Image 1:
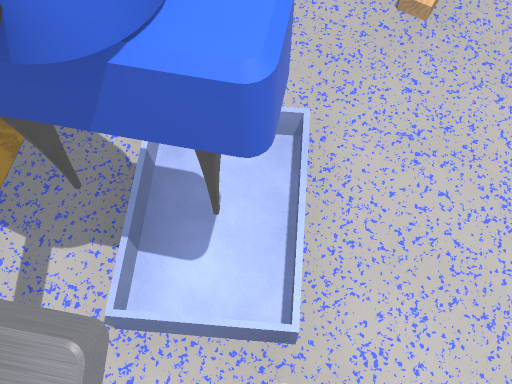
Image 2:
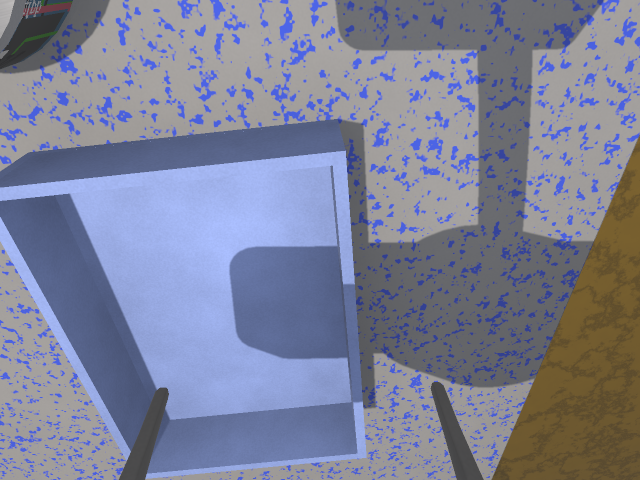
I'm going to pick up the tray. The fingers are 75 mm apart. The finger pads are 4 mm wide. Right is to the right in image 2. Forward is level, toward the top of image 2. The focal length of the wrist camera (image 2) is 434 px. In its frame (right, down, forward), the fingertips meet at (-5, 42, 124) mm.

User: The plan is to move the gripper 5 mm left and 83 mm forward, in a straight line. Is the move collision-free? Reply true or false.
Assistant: true
